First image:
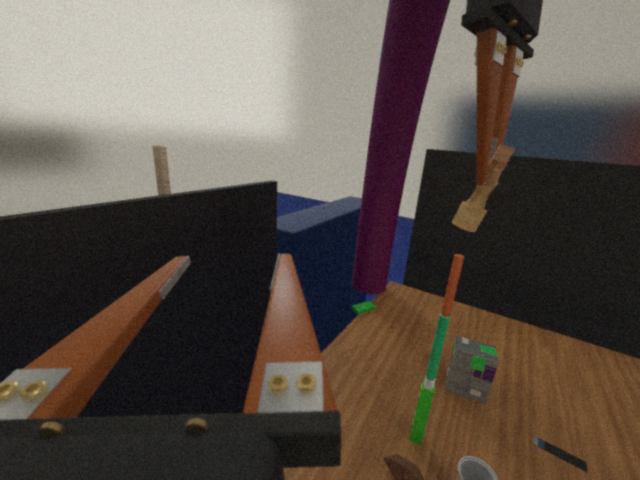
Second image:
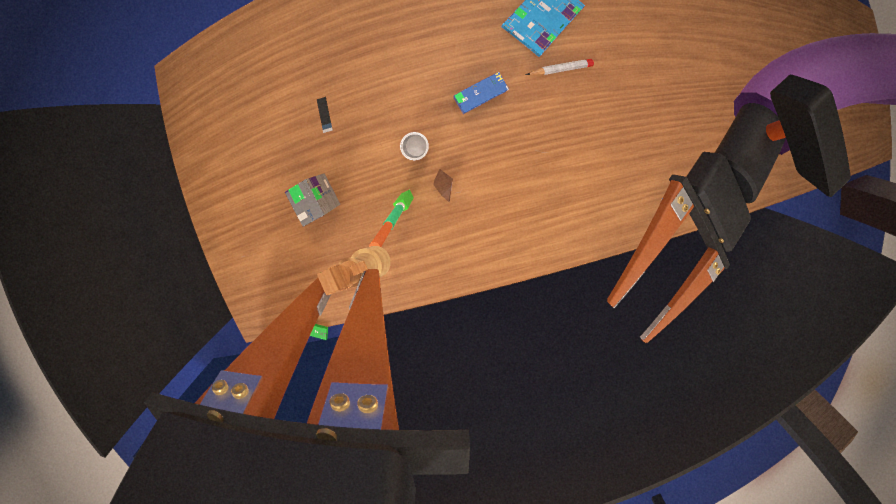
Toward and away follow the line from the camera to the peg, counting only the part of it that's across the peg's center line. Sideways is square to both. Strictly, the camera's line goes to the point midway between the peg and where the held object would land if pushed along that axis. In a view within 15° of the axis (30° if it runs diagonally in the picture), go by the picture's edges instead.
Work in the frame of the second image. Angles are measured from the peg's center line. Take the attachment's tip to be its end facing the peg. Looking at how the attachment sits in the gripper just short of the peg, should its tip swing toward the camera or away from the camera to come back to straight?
Its tip should swing 7.3° toward the camera.

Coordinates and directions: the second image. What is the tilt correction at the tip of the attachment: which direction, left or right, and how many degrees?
Left, 12.3°

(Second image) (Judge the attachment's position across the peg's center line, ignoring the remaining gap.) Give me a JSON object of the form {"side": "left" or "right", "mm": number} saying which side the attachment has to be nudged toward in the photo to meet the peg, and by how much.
{"side": "left", "mm": 5}

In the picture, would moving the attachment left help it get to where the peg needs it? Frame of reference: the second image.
Yes
